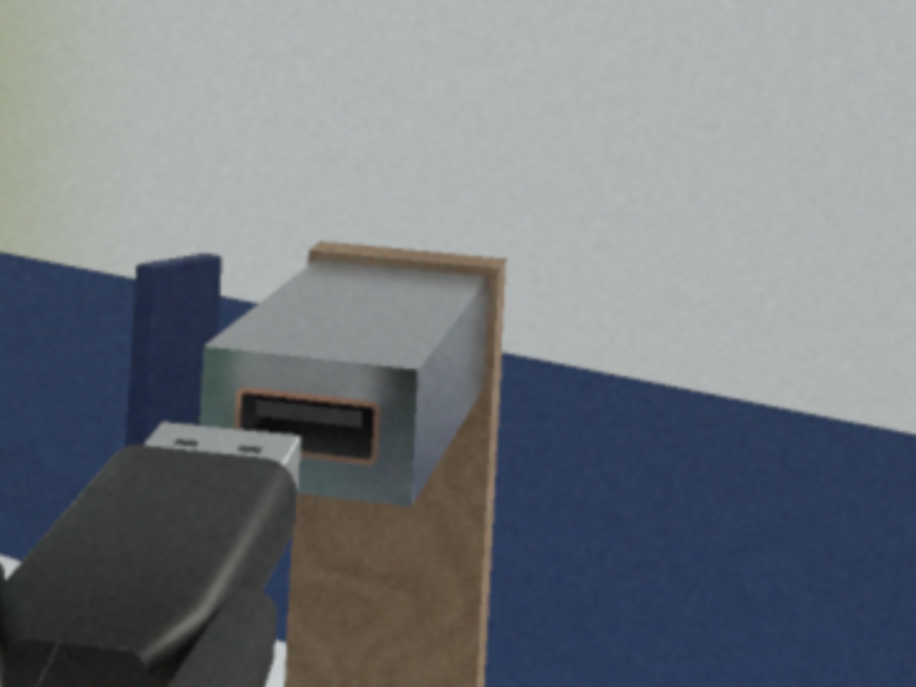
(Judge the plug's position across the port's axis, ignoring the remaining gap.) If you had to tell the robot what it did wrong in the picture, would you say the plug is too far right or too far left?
I'd say it's too far left.
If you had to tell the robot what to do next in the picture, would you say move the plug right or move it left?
I'd say move it right.
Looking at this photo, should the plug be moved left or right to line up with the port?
It should be moved right.
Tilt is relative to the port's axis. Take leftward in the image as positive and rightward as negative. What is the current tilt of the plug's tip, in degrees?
3.1°
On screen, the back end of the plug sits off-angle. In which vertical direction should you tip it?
Up
